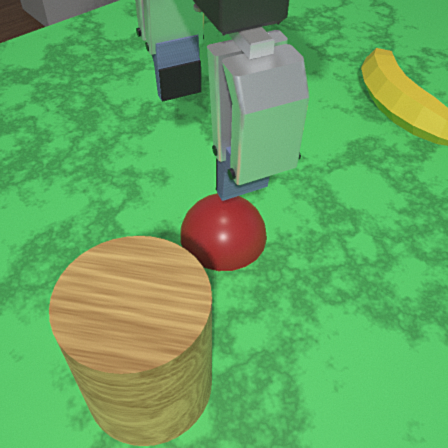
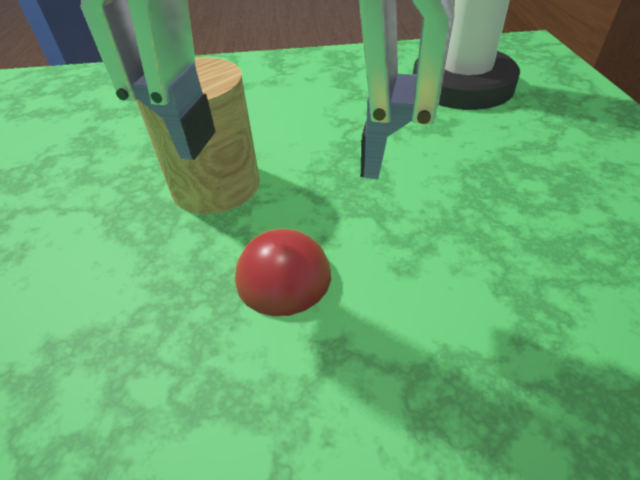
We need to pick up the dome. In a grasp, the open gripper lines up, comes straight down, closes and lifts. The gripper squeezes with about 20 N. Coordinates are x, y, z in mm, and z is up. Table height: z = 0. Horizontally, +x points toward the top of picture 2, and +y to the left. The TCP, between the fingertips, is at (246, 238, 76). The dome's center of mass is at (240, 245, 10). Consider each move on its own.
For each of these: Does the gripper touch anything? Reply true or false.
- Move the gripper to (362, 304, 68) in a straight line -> true
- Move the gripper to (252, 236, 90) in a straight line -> false
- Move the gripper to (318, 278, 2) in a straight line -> true
